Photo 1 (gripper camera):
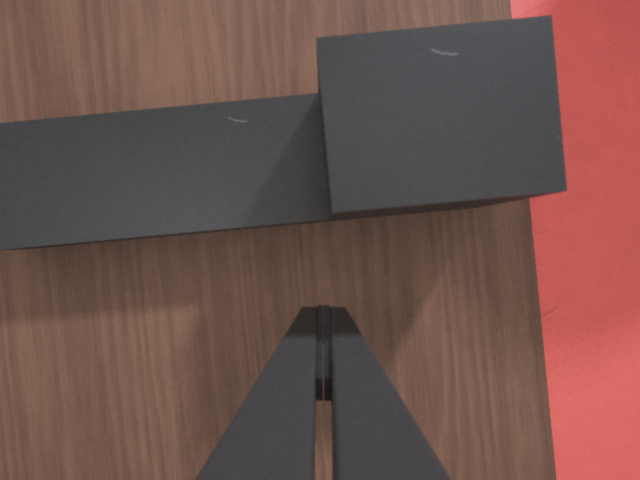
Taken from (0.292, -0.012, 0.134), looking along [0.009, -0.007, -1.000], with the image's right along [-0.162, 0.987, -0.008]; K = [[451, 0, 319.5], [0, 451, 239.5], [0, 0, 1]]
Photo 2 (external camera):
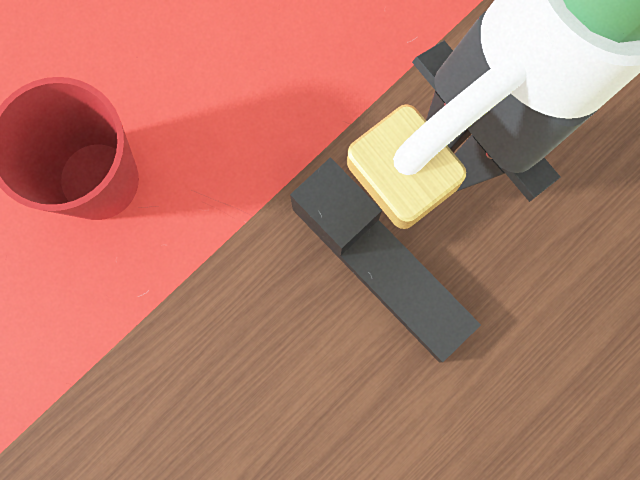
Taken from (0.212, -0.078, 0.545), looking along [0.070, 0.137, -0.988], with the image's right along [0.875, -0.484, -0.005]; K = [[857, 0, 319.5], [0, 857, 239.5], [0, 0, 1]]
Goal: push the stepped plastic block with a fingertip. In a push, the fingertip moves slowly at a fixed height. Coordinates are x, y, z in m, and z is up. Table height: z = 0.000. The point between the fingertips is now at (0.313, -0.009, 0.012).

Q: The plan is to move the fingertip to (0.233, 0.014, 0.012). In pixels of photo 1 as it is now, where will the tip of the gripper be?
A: (454, 35)

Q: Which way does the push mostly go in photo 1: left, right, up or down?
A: up

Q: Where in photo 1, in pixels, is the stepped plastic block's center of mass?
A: (303, 157)

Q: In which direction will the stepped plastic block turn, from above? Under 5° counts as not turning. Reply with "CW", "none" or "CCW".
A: CCW

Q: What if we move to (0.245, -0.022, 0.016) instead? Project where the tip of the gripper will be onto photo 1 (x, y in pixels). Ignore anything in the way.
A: (316, 53)

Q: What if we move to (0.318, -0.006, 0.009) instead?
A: (330, 332)

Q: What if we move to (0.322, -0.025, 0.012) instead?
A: (259, 336)

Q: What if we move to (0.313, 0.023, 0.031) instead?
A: (458, 352)
